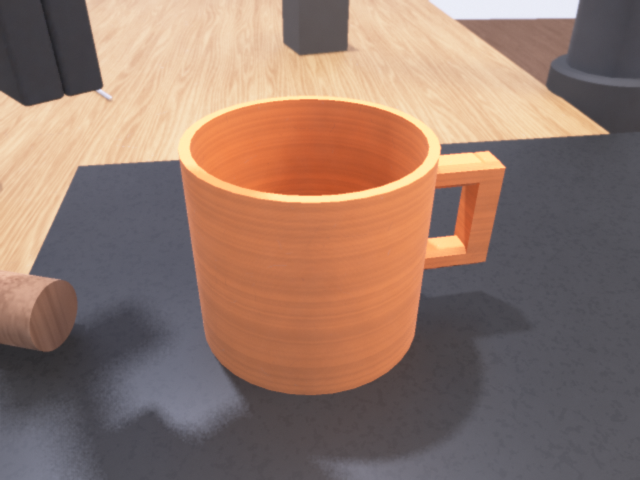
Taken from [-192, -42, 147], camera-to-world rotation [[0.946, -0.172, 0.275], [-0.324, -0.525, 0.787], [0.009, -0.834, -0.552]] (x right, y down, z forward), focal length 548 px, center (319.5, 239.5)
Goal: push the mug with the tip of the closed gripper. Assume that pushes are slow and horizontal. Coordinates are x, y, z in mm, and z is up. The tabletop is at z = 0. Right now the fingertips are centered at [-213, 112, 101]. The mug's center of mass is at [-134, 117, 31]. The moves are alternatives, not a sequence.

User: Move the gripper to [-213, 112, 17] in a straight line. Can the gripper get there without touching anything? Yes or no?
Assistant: Yes

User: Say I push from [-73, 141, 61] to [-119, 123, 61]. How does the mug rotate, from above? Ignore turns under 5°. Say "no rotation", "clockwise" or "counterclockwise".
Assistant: no rotation

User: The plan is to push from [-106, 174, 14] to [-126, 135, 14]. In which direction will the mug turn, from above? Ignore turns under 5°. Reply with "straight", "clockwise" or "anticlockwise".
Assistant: straight

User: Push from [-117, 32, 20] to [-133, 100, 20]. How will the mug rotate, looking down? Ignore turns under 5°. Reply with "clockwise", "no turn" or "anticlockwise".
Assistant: no turn

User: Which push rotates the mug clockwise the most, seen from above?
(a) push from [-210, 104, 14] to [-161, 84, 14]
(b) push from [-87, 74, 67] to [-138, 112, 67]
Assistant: (b)

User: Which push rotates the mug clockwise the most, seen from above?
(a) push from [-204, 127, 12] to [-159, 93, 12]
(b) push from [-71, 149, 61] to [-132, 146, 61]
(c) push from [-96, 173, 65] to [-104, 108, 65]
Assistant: (c)
